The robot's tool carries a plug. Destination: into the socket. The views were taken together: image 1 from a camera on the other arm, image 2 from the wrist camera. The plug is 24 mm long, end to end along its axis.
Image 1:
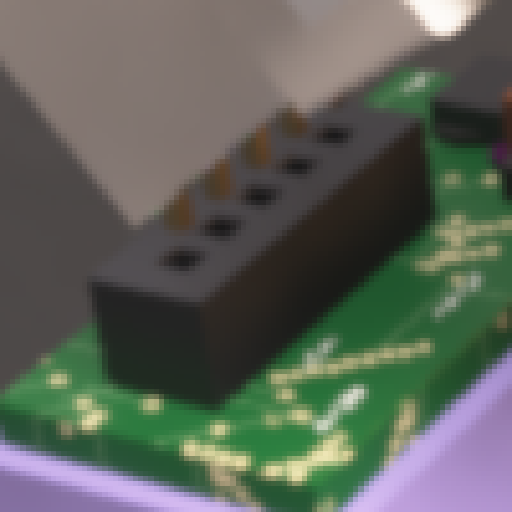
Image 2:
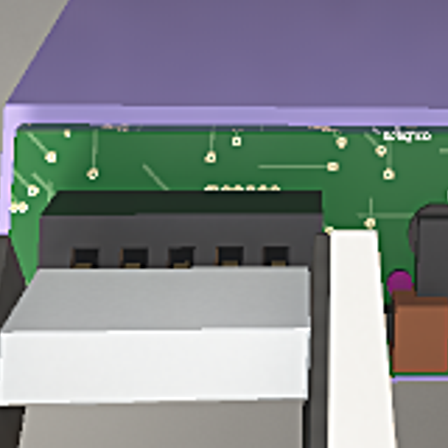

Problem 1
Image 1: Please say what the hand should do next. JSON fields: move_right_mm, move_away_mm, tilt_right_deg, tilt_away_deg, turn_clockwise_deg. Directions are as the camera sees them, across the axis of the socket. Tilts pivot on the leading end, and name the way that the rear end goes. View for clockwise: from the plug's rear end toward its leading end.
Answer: {"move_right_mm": -0.2, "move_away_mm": -0.2, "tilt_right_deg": 0, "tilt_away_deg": 0, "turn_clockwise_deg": 0}

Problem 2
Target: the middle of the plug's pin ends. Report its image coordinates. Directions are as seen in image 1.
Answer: (257, 164)

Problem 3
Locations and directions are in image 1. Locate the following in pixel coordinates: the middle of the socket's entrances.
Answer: (259, 194)

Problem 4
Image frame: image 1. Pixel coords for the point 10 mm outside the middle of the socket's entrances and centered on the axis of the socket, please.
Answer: (241, 74)

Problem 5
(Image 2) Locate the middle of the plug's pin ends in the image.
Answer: (181, 269)

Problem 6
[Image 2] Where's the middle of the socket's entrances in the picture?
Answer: (181, 261)

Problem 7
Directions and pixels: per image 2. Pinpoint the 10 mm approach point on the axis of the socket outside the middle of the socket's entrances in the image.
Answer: (171, 296)

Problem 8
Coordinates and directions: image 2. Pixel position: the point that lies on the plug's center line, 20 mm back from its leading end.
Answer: (160, 348)

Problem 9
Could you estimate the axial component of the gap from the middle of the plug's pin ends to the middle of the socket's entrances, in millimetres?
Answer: 2 mm

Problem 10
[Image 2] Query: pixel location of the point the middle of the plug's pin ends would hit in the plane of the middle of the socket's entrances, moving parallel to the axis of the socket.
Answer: (183, 261)

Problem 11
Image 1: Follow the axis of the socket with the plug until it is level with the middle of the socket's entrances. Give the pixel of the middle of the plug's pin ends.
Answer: (262, 192)
